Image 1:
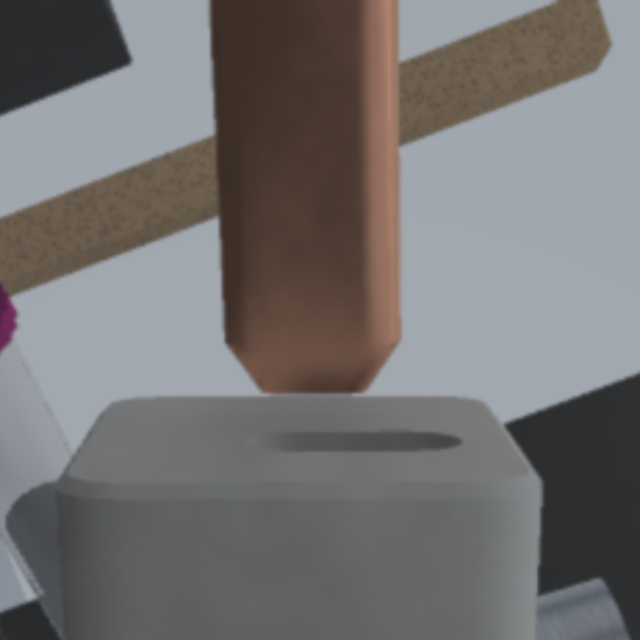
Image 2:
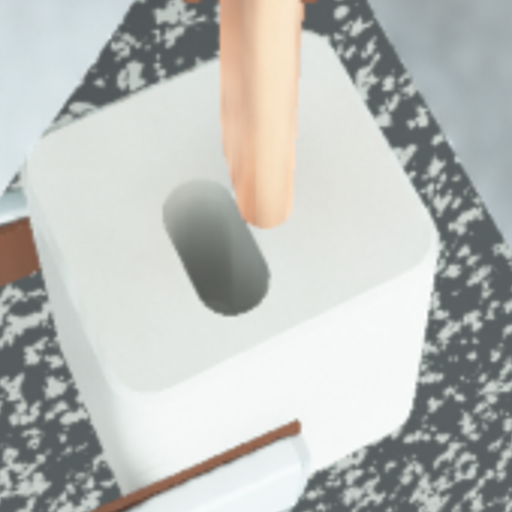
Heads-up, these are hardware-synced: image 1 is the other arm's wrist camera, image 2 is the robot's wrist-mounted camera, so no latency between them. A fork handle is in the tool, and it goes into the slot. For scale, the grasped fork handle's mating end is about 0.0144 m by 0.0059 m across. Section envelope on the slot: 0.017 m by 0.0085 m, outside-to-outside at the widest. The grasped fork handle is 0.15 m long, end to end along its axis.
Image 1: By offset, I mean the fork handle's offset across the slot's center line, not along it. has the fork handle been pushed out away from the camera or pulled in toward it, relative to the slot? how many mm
pushed out away from the camera, 6 mm

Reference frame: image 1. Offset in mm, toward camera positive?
-6 mm

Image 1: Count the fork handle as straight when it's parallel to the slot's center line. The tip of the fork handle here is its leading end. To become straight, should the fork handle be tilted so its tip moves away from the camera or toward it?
It should be tilted so its tip moves away from the camera.

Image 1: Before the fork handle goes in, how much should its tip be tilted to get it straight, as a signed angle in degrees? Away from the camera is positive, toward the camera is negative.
+1.5°

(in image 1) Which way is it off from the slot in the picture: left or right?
Left
